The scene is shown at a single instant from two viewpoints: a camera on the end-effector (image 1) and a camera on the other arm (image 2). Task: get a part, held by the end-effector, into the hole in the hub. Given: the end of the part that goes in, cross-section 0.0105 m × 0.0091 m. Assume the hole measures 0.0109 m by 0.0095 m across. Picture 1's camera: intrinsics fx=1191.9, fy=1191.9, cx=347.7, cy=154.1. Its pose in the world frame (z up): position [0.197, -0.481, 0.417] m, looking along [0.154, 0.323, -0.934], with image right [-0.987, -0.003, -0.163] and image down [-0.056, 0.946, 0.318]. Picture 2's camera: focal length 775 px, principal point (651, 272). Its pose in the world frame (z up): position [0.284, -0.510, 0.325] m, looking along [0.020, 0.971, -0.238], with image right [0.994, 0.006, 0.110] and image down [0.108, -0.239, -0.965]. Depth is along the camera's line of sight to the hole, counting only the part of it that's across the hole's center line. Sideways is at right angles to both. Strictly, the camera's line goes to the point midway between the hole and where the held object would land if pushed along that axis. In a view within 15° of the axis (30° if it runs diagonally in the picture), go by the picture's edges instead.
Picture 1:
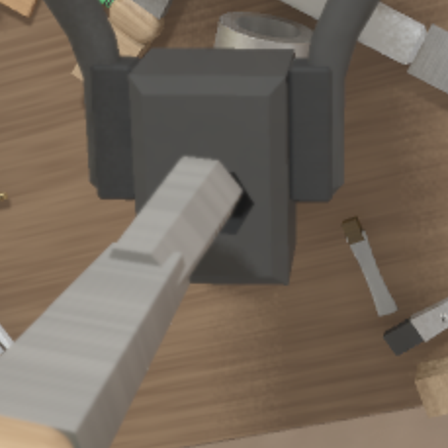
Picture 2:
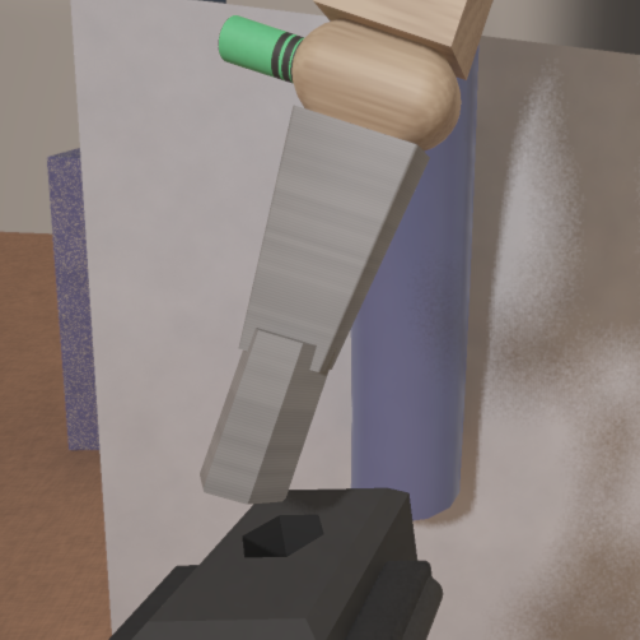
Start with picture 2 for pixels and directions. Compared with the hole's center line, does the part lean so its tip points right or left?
left
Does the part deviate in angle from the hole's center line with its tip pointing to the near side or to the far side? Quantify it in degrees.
near side, 8 deg
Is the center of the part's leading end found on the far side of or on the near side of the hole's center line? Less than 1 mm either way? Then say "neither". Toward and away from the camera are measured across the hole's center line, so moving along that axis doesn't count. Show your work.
Picture 2: tip at (241, 490), hole at (283, 535)
Picture 1: tip at (207, 184), hole at (216, 203)
Let g be the gap along the axis, d the offset away from picture 2's camera, and s the offset to the right in picture 2
s ≈ -3.6 mm
In picture 2 it looks 6.5 mm out along the axis: 0.87 g + 0.5 d + 0.01 s = 6.5
In picture 1 it looks -2.0 mm across the axis (right is positive): 0.79 d - 0.61 s = -2.0
Solving: g = 10.6 mm, d = -5.3 mm
Answer: near side
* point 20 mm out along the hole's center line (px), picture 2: (258, 395)
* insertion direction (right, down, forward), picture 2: [0.03, 0.96, 0.27]
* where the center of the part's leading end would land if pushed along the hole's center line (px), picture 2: (255, 565)
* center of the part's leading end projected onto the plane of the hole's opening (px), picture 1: (218, 160)
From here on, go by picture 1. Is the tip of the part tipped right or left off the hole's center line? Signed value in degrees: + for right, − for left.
9
